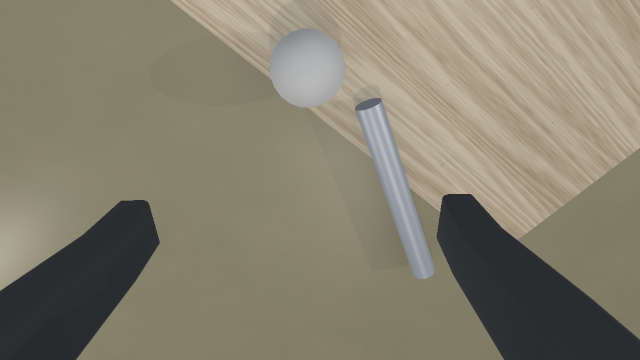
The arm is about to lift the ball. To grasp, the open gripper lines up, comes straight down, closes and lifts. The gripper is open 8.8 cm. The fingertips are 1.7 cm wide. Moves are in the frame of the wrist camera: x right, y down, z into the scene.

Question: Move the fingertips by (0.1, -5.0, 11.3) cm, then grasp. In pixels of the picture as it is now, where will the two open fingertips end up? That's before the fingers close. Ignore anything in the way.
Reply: (237, 120) and (381, 117)

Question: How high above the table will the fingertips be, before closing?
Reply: 2.6 cm

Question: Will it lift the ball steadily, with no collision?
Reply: No

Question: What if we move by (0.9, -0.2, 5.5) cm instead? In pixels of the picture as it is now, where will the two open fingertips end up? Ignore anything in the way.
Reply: (226, 204) and (419, 200)

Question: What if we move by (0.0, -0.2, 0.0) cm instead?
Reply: (154, 217) and (439, 211)

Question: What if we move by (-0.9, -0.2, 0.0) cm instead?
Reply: (124, 216) and (408, 210)

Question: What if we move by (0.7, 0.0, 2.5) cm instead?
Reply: (200, 216) and (436, 211)
